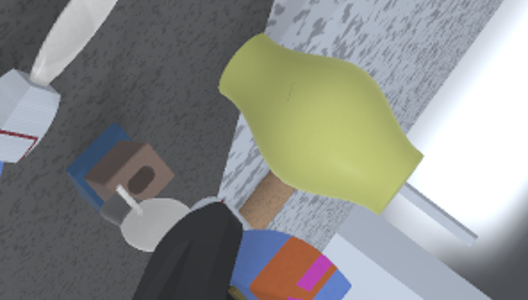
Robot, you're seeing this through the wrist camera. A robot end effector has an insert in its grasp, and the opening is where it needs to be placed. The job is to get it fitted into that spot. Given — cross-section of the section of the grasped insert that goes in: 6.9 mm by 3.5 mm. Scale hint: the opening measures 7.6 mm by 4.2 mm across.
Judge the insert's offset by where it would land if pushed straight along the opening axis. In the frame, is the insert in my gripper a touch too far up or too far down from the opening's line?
down
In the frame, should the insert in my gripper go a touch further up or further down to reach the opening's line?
up
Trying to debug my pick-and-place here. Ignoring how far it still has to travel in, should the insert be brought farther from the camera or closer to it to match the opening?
Farther
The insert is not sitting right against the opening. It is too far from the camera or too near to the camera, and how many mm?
Too near to the camera, by 6.8 mm.
